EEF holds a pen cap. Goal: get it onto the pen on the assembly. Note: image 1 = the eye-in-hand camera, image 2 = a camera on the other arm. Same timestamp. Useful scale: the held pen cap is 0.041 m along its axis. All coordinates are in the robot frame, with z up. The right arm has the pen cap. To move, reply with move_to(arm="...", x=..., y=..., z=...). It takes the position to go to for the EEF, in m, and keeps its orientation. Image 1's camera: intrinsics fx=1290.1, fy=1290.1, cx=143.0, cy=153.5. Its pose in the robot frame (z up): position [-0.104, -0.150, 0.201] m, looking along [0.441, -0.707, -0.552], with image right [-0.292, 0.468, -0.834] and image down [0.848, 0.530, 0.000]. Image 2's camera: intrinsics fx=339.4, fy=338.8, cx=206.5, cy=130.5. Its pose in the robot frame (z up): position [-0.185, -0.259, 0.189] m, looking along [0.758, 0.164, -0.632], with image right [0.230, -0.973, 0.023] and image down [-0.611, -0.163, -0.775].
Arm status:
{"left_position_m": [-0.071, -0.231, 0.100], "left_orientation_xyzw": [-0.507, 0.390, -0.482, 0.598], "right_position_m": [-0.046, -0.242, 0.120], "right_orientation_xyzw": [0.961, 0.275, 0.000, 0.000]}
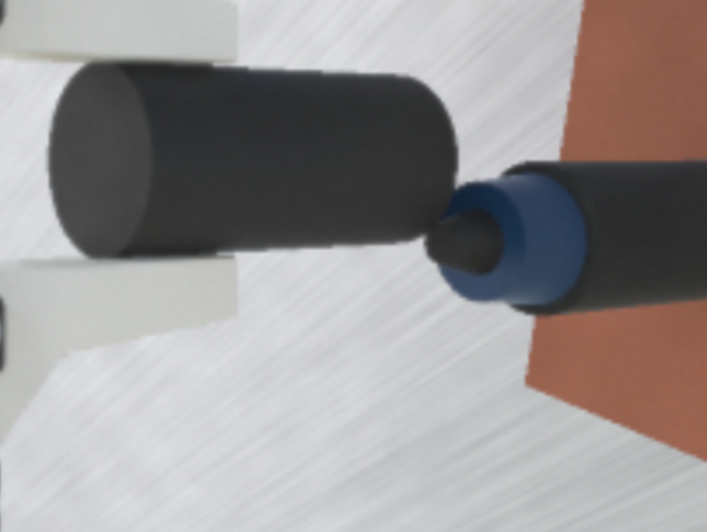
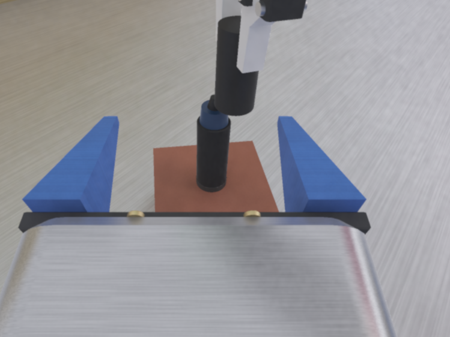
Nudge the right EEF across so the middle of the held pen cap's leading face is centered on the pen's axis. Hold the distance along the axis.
move_to(arm="right", x=-0.041, y=-0.231, z=0.120)
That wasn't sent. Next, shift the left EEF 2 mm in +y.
move_to(arm="left", x=-0.071, y=-0.229, z=0.100)
